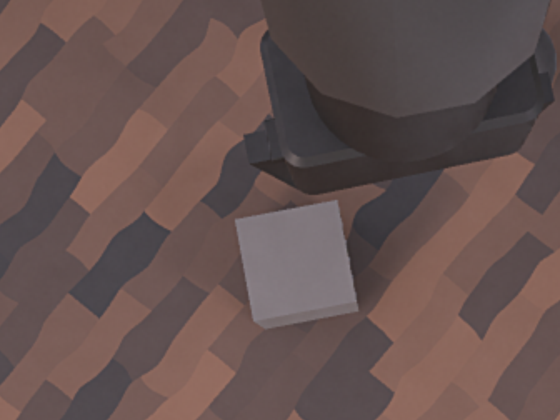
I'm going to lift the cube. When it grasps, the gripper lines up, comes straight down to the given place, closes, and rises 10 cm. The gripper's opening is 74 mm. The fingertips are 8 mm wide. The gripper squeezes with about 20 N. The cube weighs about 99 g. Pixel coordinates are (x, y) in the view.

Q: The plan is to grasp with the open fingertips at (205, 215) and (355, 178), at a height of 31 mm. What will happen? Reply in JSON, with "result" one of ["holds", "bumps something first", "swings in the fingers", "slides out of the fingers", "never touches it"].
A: {"result": "never touches it"}
